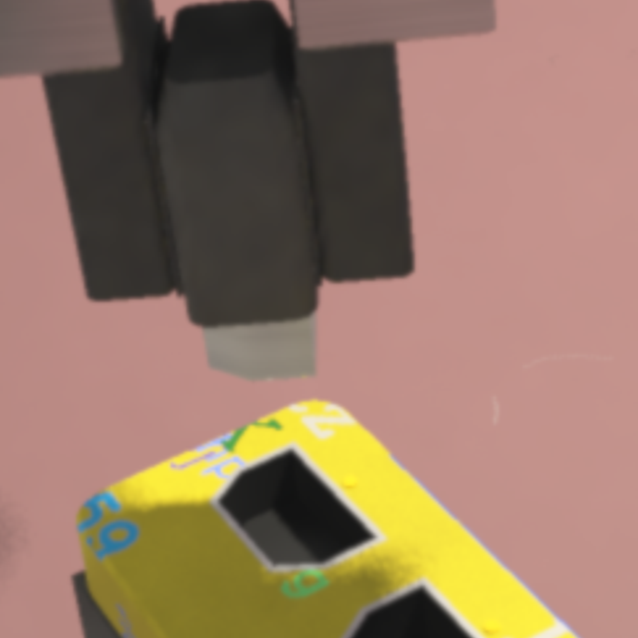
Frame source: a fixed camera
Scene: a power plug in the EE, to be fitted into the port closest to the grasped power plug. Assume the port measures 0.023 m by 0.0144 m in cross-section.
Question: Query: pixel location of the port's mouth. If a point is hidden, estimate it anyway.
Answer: [289, 512]
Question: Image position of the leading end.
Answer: [264, 327]
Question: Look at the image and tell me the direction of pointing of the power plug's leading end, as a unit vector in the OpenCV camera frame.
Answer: [0.13, 0.83, 0.54]
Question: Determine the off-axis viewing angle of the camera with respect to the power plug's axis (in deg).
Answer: 53
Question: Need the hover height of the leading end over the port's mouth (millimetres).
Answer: 33.1
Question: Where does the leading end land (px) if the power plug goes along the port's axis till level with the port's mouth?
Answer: [287, 518]
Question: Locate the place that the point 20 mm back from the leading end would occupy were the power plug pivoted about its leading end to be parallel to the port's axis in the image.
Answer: [248, 198]
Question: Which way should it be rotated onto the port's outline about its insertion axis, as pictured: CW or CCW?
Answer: CCW
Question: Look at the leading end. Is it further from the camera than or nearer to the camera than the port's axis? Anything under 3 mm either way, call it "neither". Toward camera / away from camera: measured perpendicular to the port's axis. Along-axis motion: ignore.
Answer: neither
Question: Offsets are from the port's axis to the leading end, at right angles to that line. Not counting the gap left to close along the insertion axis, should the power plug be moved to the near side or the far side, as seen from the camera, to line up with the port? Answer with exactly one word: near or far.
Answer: far
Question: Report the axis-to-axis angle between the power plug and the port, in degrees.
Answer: 1
